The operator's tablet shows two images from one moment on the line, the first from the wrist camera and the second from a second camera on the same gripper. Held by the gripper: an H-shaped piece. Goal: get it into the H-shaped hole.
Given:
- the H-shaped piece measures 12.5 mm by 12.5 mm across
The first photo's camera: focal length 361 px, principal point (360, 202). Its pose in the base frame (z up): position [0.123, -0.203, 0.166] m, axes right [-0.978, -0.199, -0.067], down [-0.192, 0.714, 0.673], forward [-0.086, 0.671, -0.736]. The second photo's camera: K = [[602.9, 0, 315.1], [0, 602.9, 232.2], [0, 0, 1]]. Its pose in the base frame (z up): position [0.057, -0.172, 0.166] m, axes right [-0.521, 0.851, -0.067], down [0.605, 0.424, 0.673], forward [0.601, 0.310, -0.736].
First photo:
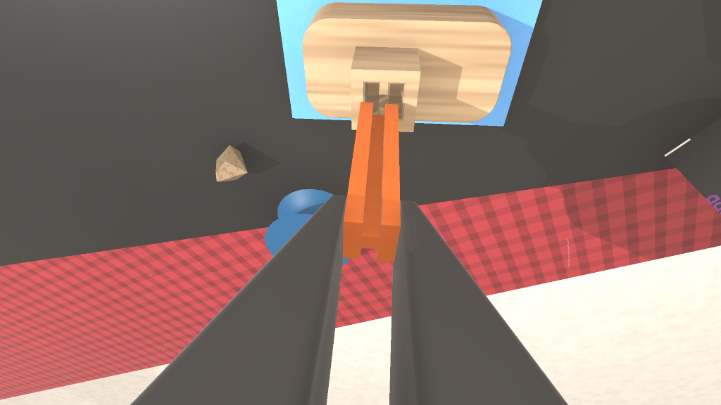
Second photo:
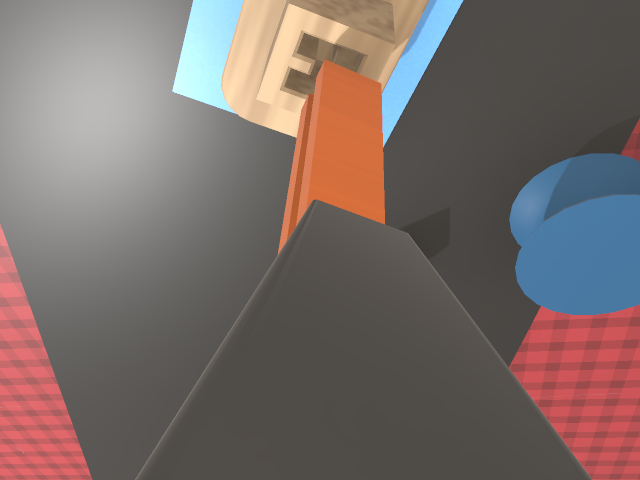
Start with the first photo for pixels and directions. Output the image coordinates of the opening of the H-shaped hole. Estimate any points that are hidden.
(383, 102)

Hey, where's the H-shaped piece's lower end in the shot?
(377, 119)

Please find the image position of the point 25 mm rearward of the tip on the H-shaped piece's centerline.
(375, 162)

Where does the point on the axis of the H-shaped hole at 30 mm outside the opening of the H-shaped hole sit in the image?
(381, 152)

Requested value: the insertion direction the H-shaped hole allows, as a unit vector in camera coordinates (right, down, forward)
[0.07, -0.67, 0.74]

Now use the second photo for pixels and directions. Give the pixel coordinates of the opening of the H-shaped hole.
(322, 73)

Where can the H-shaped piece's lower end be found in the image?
(340, 96)

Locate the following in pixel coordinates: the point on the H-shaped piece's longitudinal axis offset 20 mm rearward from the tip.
(336, 152)

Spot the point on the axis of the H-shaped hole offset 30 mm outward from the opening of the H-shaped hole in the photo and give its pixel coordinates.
(312, 156)

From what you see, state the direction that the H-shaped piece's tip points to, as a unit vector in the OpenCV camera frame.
[0.07, -0.67, 0.74]

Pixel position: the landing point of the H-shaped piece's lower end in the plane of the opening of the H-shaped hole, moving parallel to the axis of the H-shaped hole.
(341, 88)

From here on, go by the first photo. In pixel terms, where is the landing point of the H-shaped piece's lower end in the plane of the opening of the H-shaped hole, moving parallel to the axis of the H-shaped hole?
(378, 114)

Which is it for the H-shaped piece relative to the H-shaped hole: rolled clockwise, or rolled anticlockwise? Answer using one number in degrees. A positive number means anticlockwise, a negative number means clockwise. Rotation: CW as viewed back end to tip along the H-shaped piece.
-2.5

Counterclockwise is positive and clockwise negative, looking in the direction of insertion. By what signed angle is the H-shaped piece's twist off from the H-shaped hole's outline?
-2.5°

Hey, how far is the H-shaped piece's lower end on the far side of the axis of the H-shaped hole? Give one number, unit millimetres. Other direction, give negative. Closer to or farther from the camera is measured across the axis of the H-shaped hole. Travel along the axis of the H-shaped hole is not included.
4.8

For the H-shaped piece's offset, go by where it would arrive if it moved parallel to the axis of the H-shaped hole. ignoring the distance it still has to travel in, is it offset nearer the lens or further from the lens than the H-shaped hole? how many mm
further from the lens, 4.8 mm

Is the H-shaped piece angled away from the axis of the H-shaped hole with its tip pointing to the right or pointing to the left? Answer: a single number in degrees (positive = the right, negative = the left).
0.0
